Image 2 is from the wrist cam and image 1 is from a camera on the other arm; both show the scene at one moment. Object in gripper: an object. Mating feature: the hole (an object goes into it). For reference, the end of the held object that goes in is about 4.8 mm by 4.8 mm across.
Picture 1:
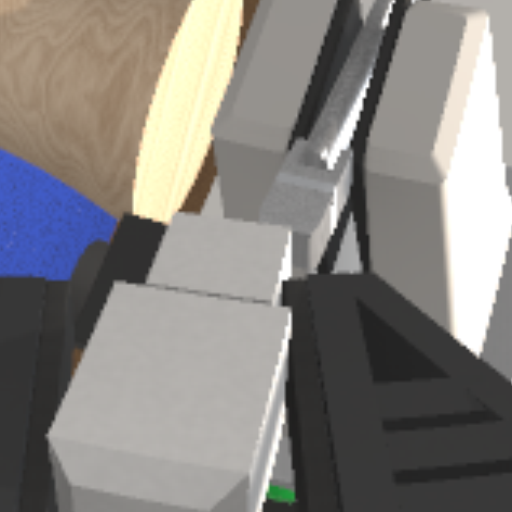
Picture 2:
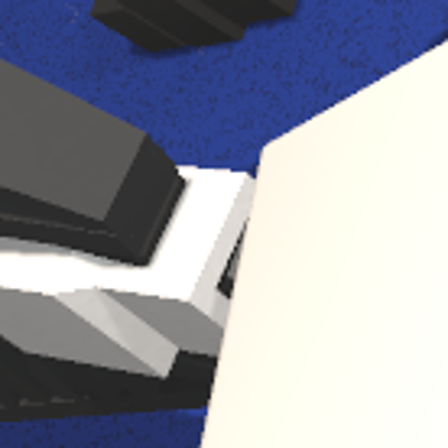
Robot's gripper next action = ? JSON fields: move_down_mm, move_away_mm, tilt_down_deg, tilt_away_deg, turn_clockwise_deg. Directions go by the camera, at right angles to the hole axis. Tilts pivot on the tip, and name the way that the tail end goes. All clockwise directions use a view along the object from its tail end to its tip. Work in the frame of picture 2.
{"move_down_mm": 0.6, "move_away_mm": 3.4, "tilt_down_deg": 8, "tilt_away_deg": 7, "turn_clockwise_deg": 0}
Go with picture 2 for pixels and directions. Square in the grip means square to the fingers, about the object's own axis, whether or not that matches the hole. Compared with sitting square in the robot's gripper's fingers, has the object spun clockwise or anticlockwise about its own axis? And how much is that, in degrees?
0°
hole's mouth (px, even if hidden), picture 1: (231, 262)
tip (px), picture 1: (284, 246)
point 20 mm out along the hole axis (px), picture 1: (277, 111)
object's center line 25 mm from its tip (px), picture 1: (372, 58)
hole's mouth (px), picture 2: (259, 269)
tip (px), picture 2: (262, 260)
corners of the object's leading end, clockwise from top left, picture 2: (250, 214), (296, 247), (274, 306), (227, 274)
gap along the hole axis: 0.0034 m
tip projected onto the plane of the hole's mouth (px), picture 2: (220, 255)
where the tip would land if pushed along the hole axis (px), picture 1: (276, 276)
